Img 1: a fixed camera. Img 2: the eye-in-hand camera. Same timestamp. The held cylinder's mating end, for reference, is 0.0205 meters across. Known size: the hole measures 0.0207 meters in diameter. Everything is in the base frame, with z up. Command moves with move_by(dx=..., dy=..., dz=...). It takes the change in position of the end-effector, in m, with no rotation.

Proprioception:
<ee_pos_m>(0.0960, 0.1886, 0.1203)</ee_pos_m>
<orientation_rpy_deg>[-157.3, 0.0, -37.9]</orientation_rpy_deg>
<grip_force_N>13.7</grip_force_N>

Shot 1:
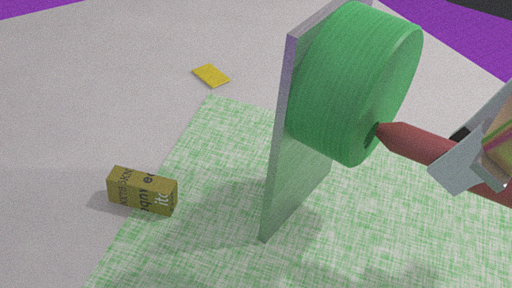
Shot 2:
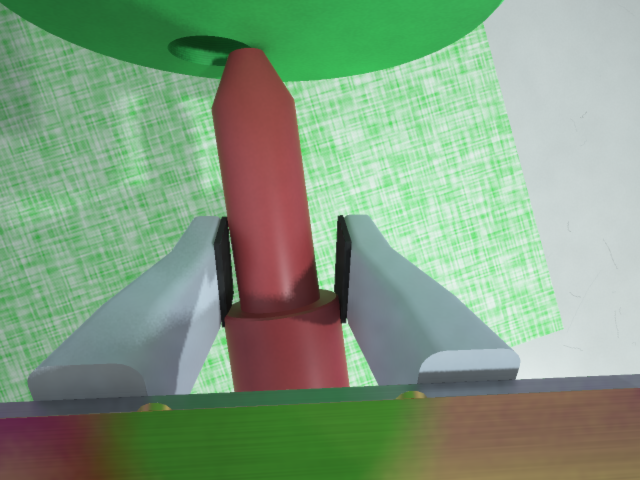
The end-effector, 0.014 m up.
move_by(dx=0.0000, dy=0.0000, dz=0.0140)
